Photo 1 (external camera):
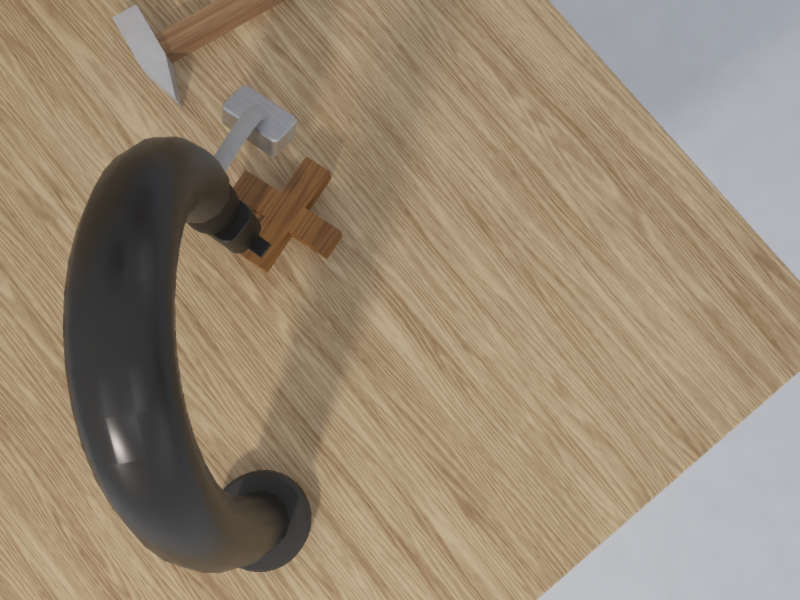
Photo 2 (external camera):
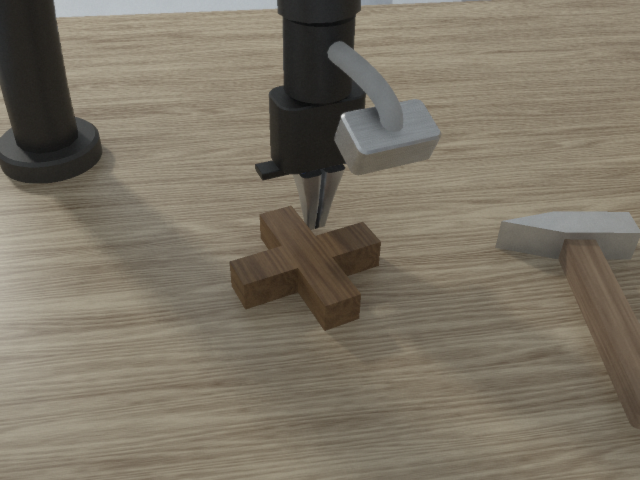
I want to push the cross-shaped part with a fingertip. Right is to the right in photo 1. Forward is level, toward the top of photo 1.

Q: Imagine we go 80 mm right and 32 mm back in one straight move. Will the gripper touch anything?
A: Yes
